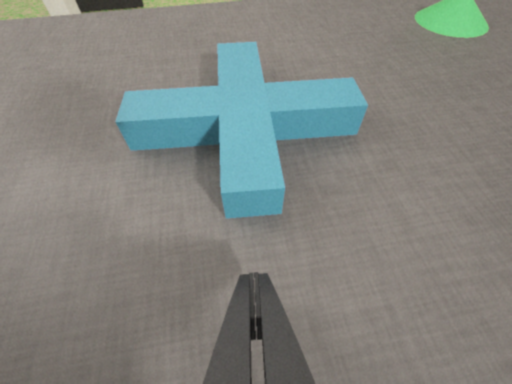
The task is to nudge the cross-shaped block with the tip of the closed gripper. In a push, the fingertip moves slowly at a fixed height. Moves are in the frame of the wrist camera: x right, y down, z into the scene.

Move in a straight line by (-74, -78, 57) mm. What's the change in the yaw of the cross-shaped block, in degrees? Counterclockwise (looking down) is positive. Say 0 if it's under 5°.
-12

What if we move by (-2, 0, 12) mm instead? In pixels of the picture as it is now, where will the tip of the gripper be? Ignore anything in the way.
(249, 271)

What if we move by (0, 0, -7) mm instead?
(253, 288)

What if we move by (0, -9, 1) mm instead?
(254, 255)

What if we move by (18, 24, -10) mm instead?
(309, 364)
